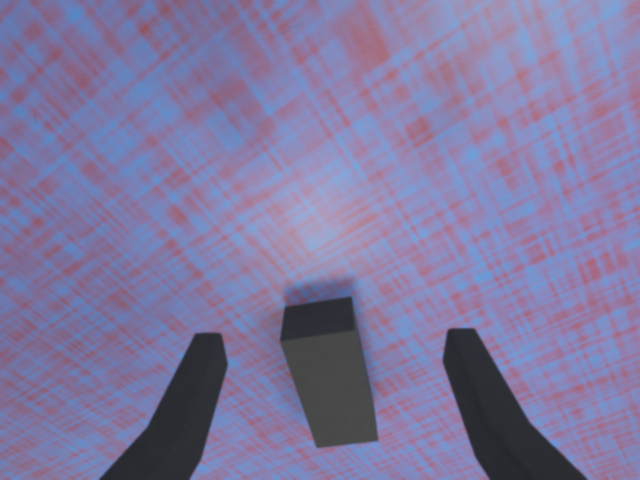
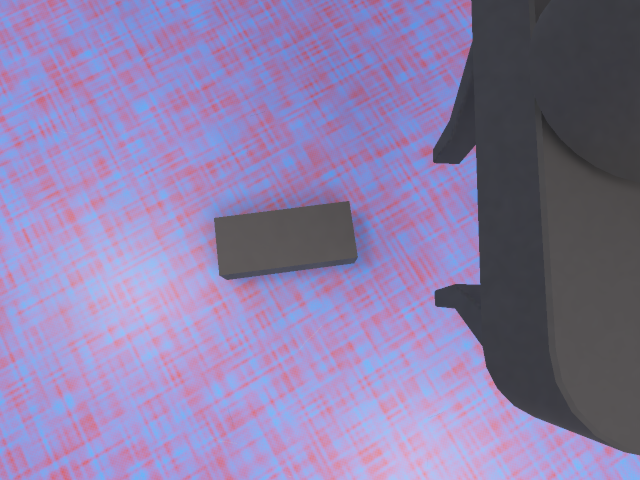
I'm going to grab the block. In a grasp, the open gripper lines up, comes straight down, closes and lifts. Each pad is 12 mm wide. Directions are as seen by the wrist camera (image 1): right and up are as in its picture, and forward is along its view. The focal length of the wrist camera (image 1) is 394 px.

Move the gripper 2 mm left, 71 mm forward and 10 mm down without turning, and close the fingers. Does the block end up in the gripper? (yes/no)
yes

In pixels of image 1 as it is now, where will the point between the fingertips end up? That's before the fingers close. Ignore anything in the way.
[324, 326]

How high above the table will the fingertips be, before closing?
9 mm

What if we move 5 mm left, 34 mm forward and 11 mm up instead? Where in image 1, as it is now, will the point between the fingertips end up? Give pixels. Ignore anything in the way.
[316, 288]

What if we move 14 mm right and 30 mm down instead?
[389, 466]

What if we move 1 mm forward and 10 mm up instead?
[333, 309]

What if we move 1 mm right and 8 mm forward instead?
[336, 340]

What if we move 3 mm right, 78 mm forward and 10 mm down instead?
[334, 324]

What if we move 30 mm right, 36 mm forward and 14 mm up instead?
[417, 279]

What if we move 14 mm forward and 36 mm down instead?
[332, 457]
